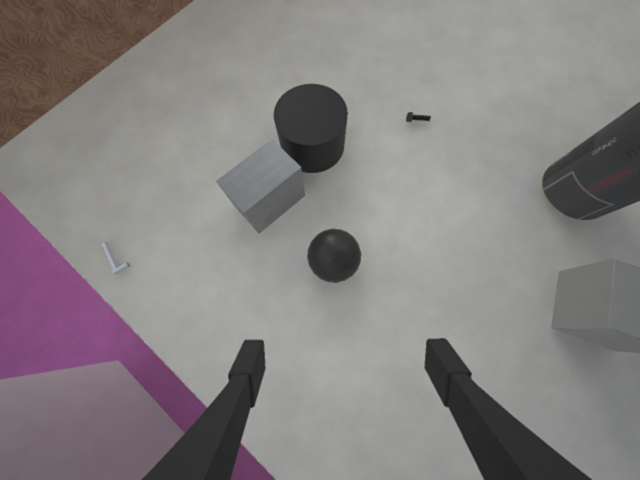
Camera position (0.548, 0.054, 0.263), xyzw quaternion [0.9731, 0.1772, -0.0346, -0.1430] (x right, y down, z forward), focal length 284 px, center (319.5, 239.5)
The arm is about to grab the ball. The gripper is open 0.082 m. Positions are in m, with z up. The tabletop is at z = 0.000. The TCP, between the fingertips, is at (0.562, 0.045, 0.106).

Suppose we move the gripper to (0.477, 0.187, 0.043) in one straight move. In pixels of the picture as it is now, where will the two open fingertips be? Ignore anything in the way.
(256, 152) and (348, 150)

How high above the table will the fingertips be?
0.043 m

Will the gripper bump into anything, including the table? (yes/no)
yes

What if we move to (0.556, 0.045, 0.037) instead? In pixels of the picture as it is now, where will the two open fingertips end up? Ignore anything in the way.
(276, 342) and (385, 342)

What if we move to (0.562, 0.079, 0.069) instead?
(296, 298) and (419, 297)

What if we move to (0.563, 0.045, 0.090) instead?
(271, 352) and (415, 351)

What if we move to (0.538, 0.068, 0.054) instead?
(262, 302) and (375, 301)
